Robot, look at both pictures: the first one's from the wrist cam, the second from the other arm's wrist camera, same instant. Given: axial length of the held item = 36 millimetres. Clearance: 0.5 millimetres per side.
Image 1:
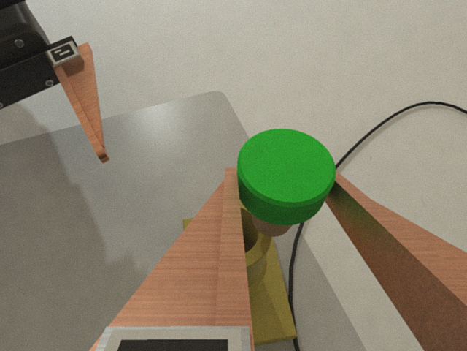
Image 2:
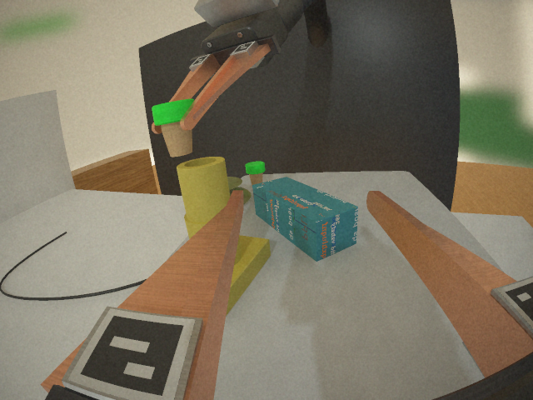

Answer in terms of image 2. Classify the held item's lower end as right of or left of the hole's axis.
left
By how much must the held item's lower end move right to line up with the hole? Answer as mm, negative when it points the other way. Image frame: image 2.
11.9
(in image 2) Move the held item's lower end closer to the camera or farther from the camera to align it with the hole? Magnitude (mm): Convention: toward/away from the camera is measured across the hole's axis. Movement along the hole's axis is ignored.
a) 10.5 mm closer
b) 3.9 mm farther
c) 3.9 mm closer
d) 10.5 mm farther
a
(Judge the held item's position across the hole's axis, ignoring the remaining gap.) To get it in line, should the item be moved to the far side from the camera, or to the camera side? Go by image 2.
To the camera side, 10.5 mm.
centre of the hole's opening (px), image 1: (232, 229)
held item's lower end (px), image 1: (271, 218)
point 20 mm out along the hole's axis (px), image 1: (232, 206)
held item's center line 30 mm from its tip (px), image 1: (283, 174)
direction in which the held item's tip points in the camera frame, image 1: [0.00, 0.57, 0.82]
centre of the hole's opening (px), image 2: (200, 162)
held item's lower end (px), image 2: (181, 153)
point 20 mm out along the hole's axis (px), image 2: (195, 132)
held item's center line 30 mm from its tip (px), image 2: (174, 111)
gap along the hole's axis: 6.3 mm
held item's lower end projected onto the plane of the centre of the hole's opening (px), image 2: (182, 162)
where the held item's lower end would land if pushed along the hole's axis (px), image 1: (269, 224)
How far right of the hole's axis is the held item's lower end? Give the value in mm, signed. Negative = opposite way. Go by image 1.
15.0
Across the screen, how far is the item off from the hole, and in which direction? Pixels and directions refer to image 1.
15.0 mm to the right
